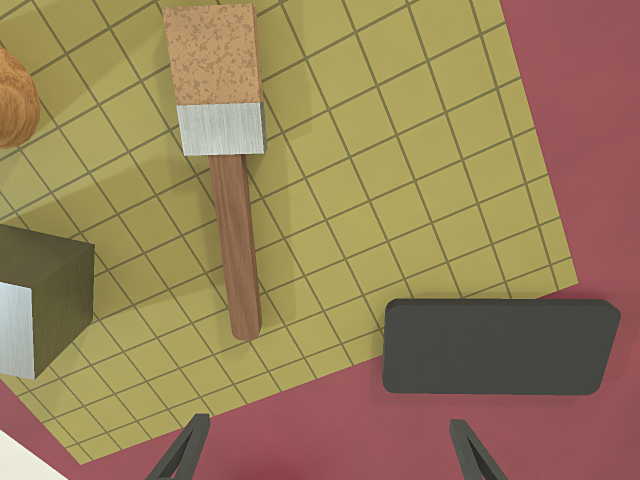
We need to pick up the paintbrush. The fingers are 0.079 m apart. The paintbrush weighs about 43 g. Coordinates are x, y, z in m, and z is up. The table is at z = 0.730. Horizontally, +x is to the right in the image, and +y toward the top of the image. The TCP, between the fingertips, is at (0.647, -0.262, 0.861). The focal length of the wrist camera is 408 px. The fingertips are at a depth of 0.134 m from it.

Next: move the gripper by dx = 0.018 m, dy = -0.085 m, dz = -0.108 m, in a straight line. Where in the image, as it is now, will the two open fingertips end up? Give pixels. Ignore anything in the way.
(295, 391) and (417, 393)

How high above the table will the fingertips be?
0.023 m

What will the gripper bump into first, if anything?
Nothing
